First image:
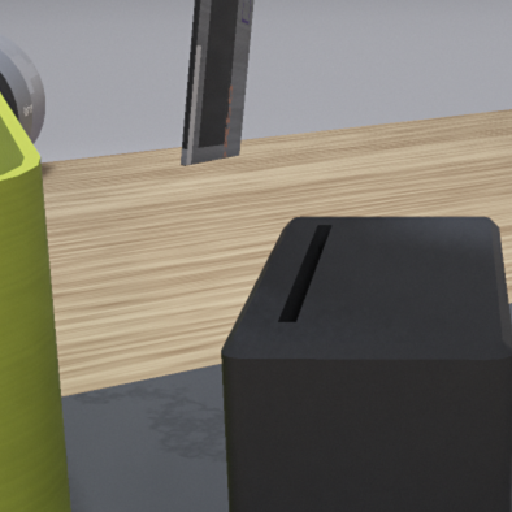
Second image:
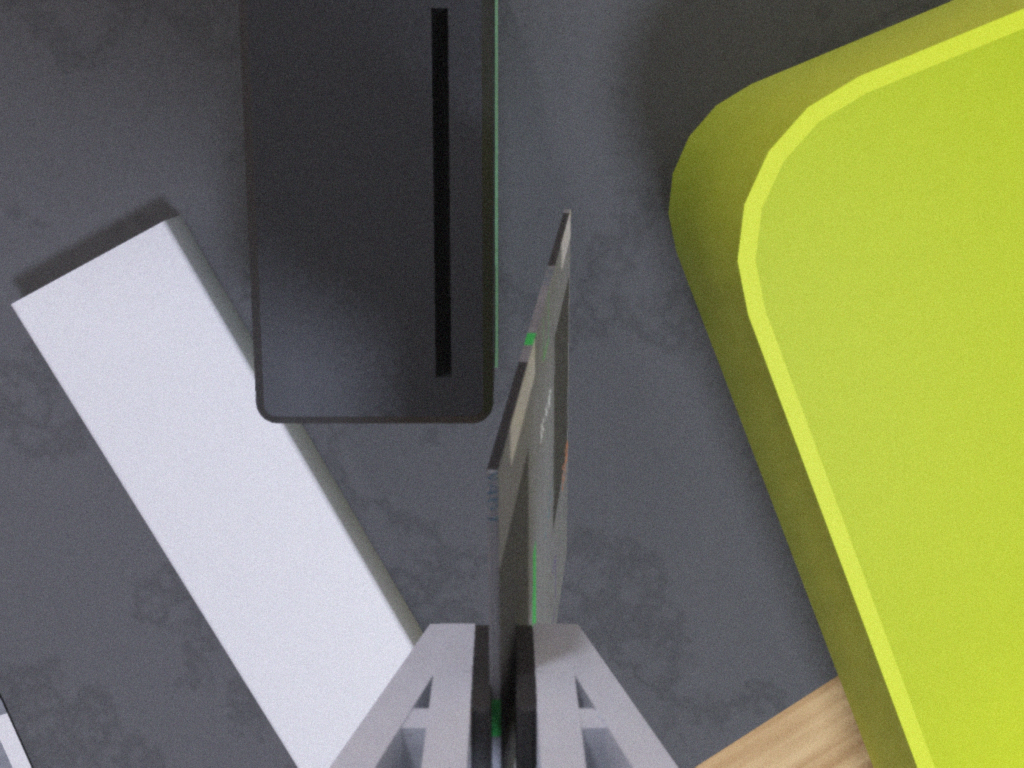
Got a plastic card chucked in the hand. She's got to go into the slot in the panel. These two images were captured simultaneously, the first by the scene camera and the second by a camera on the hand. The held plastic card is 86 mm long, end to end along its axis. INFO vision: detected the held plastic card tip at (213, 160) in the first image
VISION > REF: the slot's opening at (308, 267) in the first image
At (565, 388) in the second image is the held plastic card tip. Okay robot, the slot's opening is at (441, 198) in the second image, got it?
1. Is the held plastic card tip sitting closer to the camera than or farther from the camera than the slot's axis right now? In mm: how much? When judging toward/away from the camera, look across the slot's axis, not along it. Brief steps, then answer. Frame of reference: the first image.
Tip at (213, 160), slot at (308, 267)
Gap along the axis ≈ 11.4 mm
Pushed straight in, it lands at (216, 225)
Its miss has a component of 44.4 px farther from the camera
Scale that way ≈ 1.51 px/mm
Offset = 44.4 / 1.51 = 29.4 mm
Answer: 29.4 mm farther

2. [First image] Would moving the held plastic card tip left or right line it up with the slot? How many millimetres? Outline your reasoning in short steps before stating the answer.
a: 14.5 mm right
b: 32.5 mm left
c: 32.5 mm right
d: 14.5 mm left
Tip at (213, 160), slot at (308, 267)
Gap along the axis ≈ 11.4 mm
Pushed straight in, it lands at (216, 225)
Its miss has a component of 89.9 px left
Scale that way ≈ 6.22 px/mm
Offset = 89.9 / 6.22 = 14.5 mm
Answer: a

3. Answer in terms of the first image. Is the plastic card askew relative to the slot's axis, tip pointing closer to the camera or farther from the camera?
Closer

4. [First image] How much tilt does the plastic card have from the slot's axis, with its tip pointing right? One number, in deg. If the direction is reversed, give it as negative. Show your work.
Tip at (213, 160)
20 mm back along its center line: (224, 40)
If it were straight, that would be at (207, 39)
The difference has a component of 16.4 px right
At about 6.08 px/mm, that's 16.4 / 6.08 = 2.7 mm
Its tail end leans asin(2.7 / 20) = 8° that way, so its tip points left
Answer: -8
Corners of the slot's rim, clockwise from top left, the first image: (317, 224), (332, 224), (296, 322), (277, 322)
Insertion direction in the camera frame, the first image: [0.01, 0.96, 0.29]
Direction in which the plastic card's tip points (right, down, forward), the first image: [-0.11, 0.98, 0.15]
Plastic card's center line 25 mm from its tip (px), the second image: (552, 458)
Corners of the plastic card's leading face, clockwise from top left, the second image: (564, 218), (570, 218), (567, 542), (561, 541)
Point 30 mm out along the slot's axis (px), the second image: (430, 215)
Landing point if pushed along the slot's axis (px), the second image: (562, 372)
